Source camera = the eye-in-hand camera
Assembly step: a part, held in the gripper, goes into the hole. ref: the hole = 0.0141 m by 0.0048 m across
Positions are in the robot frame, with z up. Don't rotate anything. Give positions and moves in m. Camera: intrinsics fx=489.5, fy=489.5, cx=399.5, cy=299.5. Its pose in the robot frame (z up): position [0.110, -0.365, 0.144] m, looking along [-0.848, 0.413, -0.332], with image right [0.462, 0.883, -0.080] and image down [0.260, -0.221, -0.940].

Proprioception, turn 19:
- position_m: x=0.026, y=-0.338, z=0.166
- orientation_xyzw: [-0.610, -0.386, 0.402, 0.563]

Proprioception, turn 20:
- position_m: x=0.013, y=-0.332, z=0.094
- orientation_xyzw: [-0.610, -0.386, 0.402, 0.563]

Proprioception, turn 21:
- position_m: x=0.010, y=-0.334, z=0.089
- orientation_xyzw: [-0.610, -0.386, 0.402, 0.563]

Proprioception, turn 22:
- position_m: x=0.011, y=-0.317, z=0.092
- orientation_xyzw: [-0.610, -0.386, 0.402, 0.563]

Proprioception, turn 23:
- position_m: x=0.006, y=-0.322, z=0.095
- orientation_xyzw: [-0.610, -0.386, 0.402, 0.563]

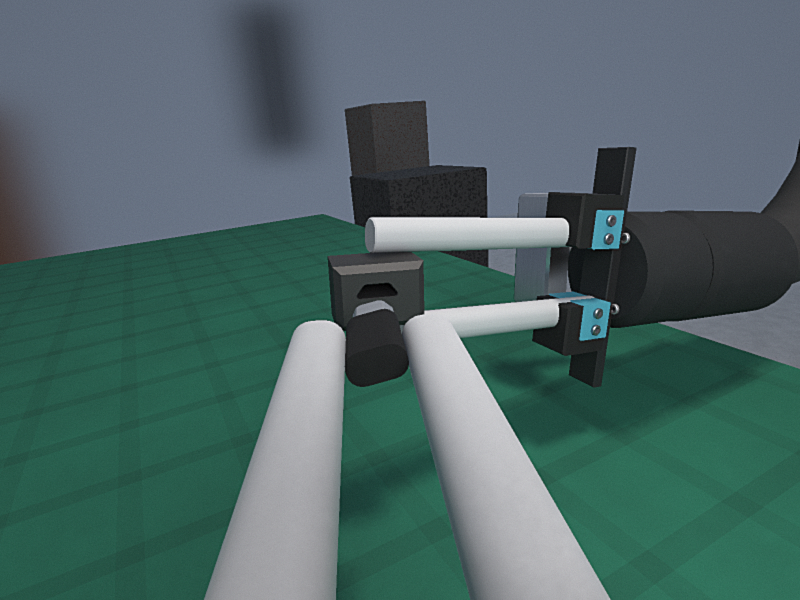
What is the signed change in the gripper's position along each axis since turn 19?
x=-0.020, y=0.016, z=-0.071
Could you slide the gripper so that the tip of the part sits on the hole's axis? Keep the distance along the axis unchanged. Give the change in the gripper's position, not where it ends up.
x=0.002, y=0.006, z=-0.002
